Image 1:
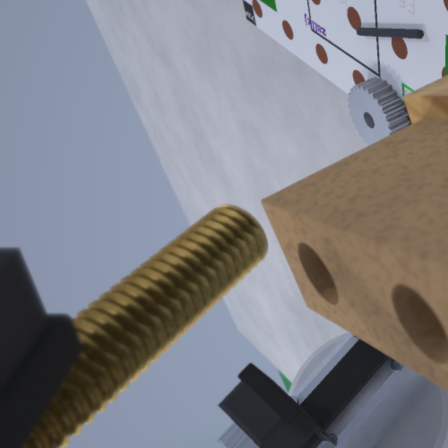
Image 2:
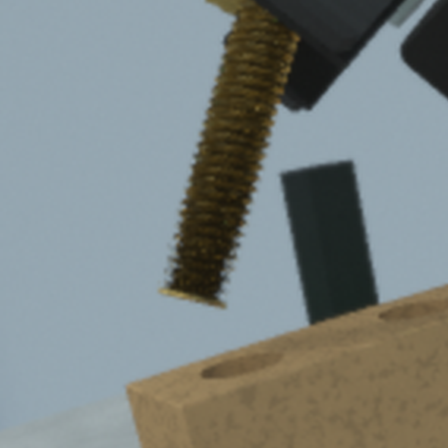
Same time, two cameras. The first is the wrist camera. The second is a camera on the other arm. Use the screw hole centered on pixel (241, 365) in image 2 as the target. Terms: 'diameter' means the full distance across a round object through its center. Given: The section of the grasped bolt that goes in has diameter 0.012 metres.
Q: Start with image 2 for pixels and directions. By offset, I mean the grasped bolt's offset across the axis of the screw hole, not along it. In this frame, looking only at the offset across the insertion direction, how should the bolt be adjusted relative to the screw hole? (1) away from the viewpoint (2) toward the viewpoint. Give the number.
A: 2
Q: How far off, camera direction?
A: 12.6 mm too far from the camera.
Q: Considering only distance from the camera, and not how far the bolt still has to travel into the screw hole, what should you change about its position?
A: Move it closer to the camera
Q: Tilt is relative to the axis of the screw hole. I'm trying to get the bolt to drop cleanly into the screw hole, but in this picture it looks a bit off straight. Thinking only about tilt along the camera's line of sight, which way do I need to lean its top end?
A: Toward the camera
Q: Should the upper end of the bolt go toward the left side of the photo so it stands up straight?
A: Yes
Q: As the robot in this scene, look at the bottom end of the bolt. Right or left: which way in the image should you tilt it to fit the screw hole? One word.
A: right
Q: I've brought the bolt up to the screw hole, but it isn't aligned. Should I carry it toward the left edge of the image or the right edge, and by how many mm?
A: The right edge, 5.5 mm
